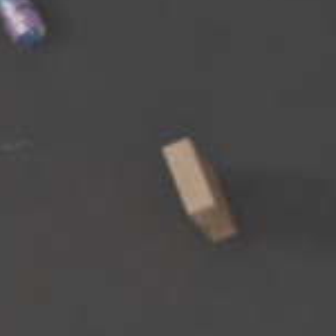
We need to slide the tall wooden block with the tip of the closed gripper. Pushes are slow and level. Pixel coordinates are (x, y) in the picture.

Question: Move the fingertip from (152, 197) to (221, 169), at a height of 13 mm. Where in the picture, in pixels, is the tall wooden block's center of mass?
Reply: (201, 192)

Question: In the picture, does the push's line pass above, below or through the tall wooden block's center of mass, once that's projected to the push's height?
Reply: Above it

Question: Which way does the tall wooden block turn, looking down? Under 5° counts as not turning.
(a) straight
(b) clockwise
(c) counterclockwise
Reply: b
